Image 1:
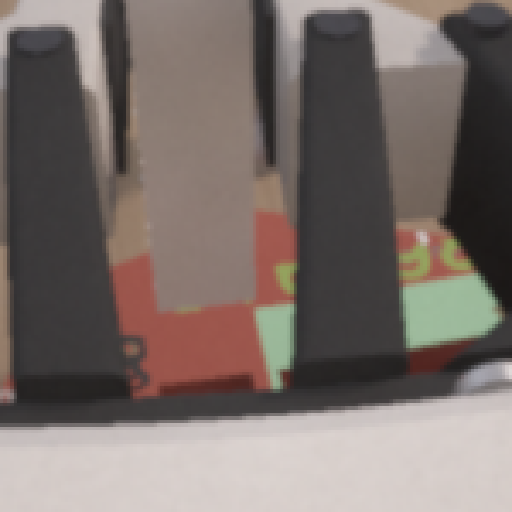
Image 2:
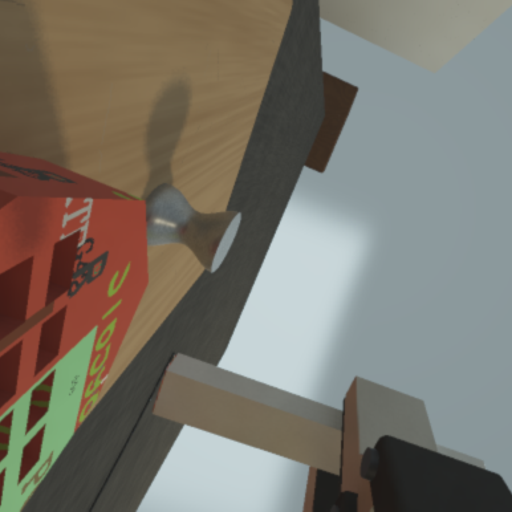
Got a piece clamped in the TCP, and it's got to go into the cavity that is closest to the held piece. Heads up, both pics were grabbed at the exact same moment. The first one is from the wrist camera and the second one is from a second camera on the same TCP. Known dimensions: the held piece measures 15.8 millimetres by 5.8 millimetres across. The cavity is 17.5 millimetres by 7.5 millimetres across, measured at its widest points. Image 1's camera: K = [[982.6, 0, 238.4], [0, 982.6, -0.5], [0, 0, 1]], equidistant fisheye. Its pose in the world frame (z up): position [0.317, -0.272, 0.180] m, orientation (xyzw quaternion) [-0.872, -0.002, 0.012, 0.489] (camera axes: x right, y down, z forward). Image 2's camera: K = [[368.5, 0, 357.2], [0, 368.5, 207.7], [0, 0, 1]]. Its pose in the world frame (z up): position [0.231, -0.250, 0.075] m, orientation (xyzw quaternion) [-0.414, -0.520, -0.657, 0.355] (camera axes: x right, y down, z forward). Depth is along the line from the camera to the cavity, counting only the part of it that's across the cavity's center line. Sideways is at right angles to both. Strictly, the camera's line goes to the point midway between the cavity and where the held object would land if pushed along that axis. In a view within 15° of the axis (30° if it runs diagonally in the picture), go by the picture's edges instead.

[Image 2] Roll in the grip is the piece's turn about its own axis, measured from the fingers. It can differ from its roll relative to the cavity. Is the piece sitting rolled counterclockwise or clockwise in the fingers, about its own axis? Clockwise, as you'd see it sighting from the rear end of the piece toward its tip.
Counterclockwise
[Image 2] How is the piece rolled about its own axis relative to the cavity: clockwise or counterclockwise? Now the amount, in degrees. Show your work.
Across its tip, its midline runs from [158, 390] to [168, 375]
Matched to the cavity, that would run from [158, 390] to [168, 375]
So it's rolled about 0°
Final answer: 0°
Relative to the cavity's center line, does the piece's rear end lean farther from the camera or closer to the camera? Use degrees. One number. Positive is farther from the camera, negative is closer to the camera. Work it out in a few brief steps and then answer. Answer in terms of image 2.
If it were straight, the piece would be seen about 82° from end-on
It's seen about 82° from end-on
Its rear end leans 82 - 82 = 0°
Final answer: 0
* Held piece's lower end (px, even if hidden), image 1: [204, 294]
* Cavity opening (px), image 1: [207, 395]
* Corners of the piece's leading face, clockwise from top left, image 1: [157, 289], [247, 278], [252, 300], [160, 311]
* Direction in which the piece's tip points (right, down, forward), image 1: [0.02, 0.85, 0.52]
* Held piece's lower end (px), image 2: [163, 382]
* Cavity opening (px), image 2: [50, 340]
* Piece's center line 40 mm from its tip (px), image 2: [310, 433]
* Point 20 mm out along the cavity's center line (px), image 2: [131, 368]
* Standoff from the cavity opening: 28.7 mm
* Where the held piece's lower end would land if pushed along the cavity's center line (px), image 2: [49, 343]
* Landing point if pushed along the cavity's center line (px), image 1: [211, 396]
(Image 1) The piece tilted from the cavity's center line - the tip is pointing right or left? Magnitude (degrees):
0°
